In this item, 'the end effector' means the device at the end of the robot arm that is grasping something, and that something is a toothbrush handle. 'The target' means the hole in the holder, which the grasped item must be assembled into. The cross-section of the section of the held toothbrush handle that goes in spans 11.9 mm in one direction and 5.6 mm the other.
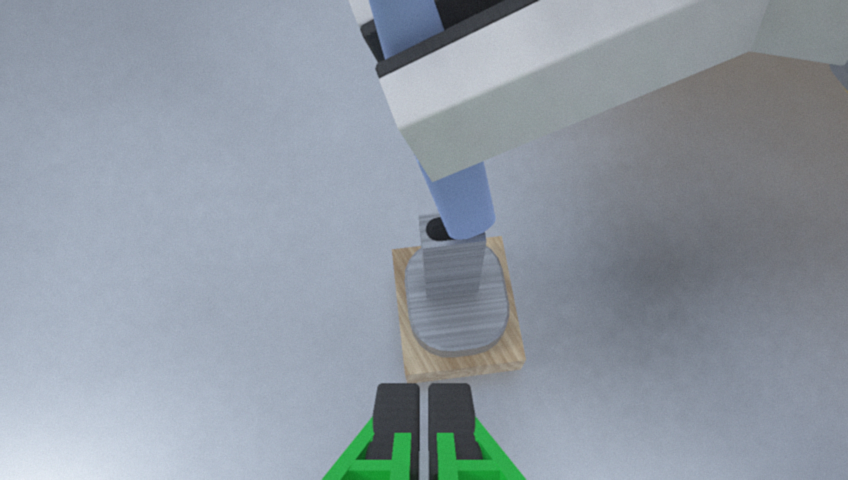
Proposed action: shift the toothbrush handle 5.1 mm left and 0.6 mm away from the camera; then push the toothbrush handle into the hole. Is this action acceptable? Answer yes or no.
No. Tilt the toothbrush handle's back end 9° right and 4° away from the camera, pivoting on its lower end. Roll it 12° clockwise, as seen from its back end. Then make that move, and push it straight in.

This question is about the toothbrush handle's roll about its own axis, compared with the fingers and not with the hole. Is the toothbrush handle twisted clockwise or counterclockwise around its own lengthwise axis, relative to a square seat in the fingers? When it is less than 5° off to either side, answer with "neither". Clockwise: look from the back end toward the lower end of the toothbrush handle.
neither
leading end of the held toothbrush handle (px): [473, 229]
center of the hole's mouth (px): [452, 227]
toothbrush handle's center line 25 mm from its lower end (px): [458, 183]
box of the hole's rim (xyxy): [425, 214, 478, 241]
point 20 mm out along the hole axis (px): [453, 186]
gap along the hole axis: 0.8 mm
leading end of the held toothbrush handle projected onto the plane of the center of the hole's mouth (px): [472, 231]
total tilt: 10°
